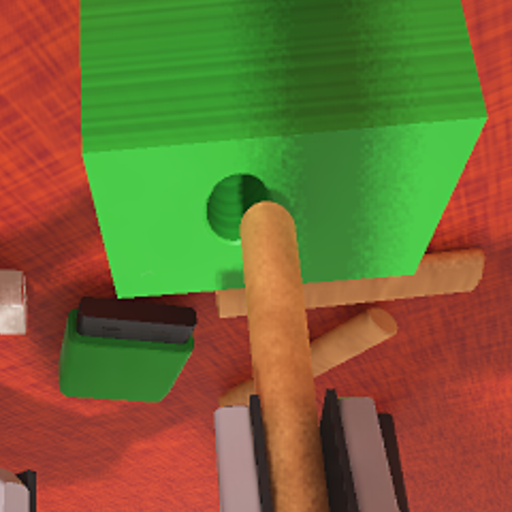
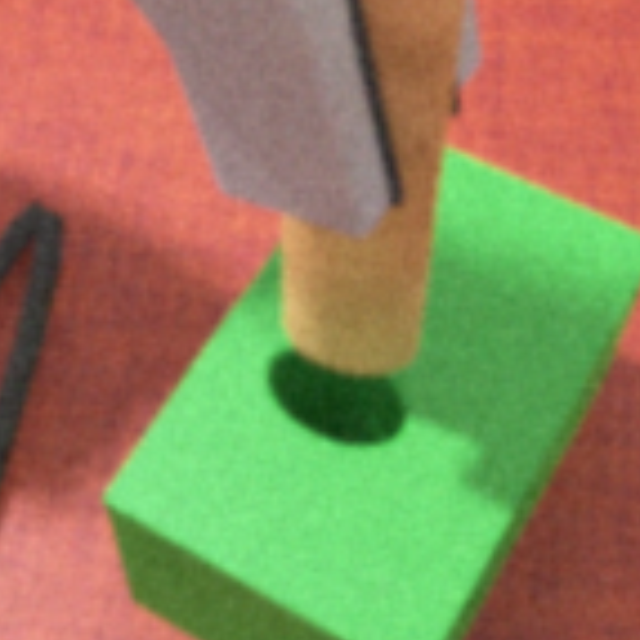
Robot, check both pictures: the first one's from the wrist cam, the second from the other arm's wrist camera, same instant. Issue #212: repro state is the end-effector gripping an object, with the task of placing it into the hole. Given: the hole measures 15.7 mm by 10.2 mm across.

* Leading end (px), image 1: (267, 229)
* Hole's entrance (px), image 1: (238, 211)
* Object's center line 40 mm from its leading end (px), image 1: (292, 467)
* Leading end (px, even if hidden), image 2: (350, 337)
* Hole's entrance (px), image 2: (337, 393)
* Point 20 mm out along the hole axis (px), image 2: (344, 296)
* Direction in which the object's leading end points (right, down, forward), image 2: [0.09, 0.50, 0.86]
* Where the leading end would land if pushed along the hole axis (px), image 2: (349, 358)
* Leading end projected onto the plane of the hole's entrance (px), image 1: (265, 205)
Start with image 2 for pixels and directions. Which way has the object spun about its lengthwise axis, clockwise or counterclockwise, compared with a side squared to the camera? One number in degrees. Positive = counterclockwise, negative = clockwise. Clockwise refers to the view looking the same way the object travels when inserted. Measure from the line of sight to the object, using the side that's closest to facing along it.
-13
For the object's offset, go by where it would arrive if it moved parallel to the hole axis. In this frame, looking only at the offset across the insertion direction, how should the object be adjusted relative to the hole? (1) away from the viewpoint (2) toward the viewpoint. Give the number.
2
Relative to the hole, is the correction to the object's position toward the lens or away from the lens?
Toward the lens
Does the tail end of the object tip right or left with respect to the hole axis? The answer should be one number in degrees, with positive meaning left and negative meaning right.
+1
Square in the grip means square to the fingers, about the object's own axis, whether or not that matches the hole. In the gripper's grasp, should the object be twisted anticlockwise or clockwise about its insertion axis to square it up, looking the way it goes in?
Clockwise
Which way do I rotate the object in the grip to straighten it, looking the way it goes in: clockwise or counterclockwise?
clockwise
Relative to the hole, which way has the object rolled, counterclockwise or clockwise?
Counterclockwise
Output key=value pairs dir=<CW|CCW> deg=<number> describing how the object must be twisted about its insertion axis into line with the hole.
dir=CW deg=13
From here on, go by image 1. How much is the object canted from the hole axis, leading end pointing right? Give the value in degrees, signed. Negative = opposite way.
0
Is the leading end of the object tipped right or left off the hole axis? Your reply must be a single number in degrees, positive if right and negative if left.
0
